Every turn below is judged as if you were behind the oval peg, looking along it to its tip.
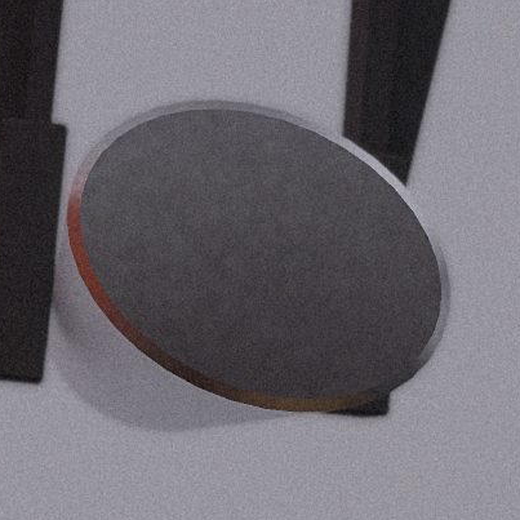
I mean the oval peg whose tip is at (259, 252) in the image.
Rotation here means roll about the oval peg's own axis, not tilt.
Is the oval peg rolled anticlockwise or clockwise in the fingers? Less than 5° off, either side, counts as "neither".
Anticlockwise
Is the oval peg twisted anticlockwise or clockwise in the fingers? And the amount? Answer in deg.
19° anticlockwise
